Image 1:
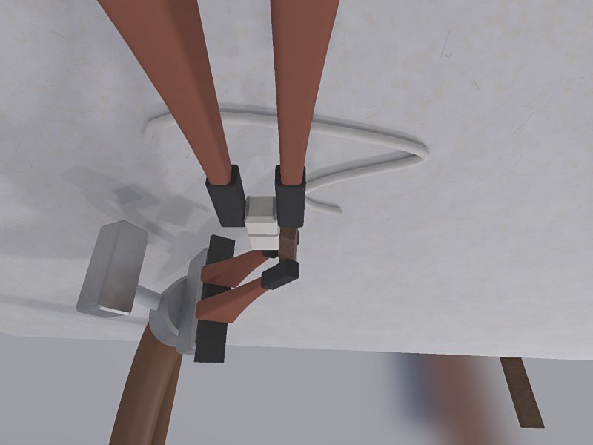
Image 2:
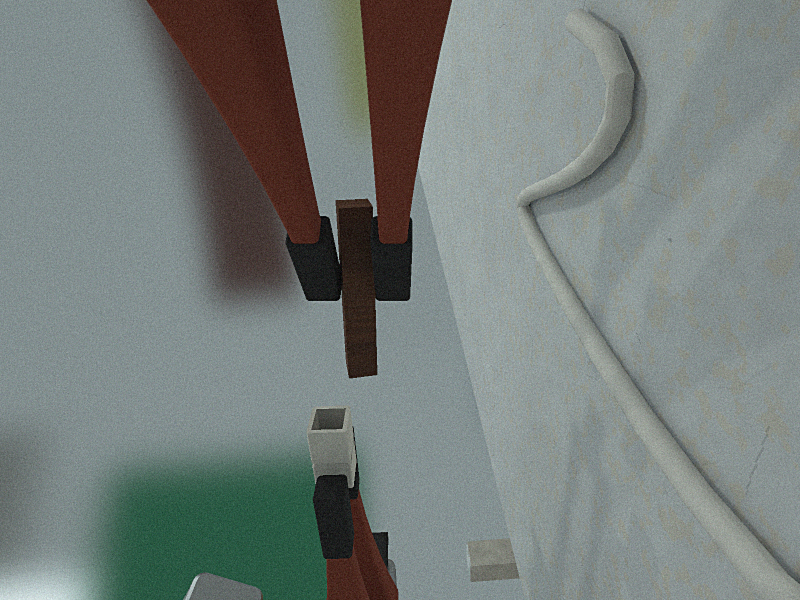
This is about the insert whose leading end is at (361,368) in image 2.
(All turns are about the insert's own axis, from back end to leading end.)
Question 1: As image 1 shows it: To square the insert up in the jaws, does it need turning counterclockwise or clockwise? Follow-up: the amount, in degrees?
12° counterclockwise

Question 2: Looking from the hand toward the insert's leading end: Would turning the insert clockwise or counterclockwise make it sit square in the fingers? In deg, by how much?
12° clockwise

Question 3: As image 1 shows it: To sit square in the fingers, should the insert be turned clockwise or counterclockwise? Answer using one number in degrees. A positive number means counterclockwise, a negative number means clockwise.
12

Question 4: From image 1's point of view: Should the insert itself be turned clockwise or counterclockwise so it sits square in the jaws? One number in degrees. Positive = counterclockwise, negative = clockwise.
12
